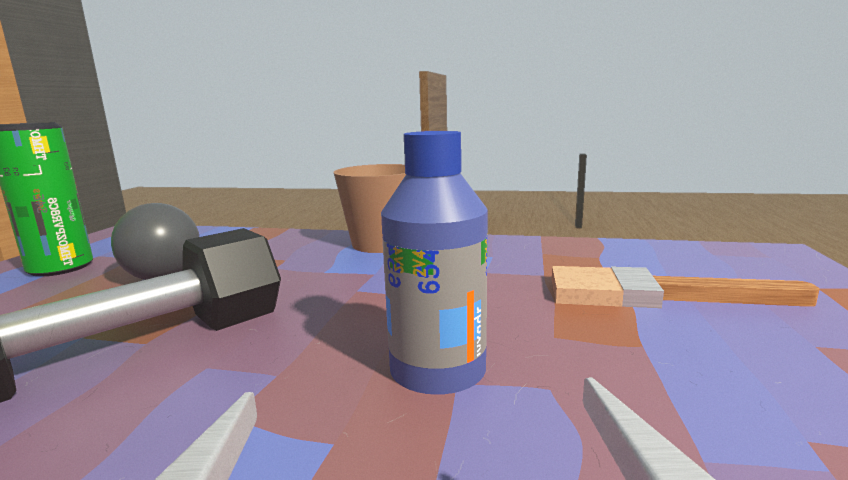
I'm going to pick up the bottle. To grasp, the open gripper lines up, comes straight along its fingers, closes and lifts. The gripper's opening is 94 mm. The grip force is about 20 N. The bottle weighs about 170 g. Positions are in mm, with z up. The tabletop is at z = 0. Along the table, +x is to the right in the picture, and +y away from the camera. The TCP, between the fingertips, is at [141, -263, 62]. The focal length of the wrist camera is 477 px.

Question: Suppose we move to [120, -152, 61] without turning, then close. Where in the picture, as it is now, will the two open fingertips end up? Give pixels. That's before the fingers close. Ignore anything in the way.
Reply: [288, 274] and [472, 267]

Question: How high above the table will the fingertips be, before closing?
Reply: 61 mm

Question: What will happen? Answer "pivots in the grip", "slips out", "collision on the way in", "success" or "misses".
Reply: collision on the way in
